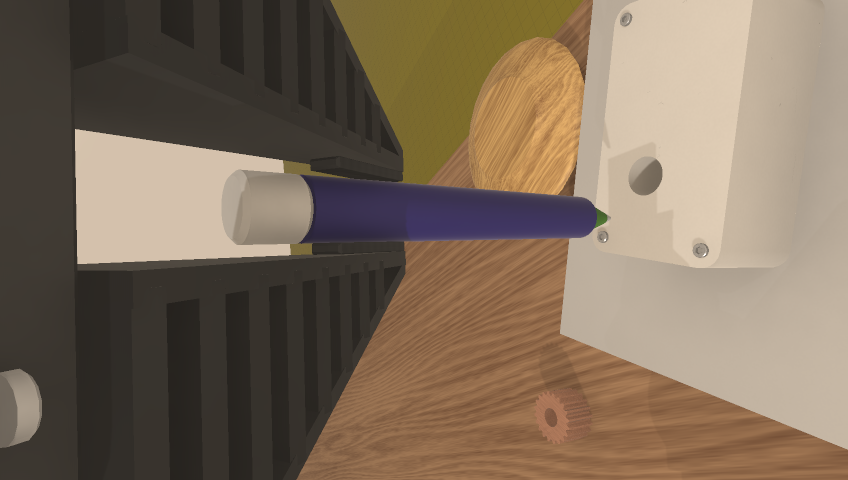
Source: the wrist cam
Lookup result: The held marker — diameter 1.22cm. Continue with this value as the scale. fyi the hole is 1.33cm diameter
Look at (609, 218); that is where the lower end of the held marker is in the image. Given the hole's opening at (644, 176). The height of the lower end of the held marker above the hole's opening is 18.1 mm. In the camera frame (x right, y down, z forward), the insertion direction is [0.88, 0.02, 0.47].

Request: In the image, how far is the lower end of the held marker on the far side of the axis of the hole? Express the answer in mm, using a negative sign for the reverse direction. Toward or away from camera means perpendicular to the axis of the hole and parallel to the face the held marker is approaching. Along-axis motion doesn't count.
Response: -3

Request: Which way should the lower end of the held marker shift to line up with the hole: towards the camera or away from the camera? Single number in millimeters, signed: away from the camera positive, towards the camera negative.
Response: 3

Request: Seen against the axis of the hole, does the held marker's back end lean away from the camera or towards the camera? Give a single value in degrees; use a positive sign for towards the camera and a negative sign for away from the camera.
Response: 12
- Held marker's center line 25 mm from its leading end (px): (564, 217)
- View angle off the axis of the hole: 38 deg
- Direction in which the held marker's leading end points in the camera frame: [0.76, -0.01, 0.65]
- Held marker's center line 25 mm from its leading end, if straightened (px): (550, 214)
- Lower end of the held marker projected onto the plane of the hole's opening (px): (646, 220)
